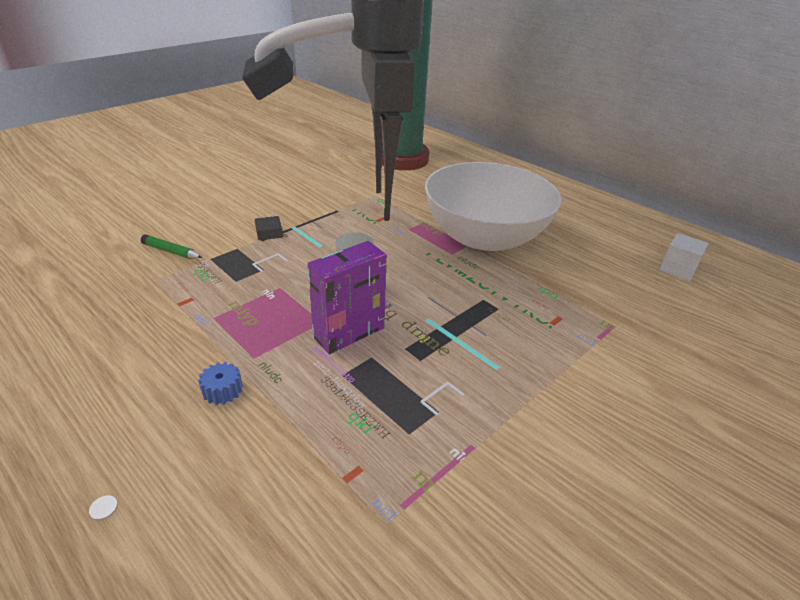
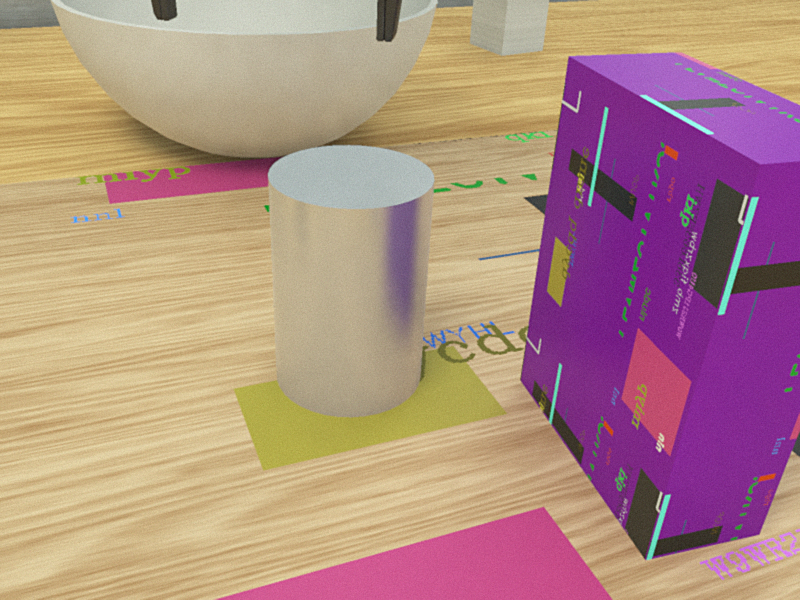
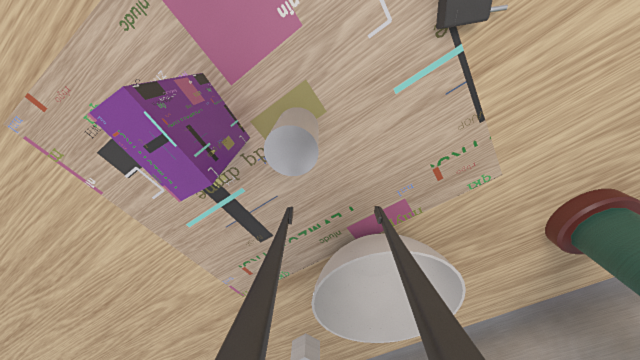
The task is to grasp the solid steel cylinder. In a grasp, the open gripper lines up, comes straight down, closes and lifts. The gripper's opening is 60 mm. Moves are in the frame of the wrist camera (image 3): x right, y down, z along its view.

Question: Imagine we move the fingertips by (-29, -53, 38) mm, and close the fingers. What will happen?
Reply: It's held firmly, and lifts cleanly.

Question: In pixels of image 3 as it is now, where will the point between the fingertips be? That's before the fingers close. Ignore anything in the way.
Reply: (299, 145)

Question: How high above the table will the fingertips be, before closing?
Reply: 28 mm

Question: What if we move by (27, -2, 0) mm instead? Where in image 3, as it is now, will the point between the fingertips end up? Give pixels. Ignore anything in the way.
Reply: (370, 205)

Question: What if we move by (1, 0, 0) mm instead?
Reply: (335, 209)

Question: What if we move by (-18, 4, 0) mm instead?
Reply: (309, 214)

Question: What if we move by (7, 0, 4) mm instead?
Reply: (343, 208)

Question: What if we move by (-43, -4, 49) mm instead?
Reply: (285, 198)

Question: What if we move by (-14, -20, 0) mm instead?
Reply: (315, 181)

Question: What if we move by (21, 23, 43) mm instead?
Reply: (353, 227)
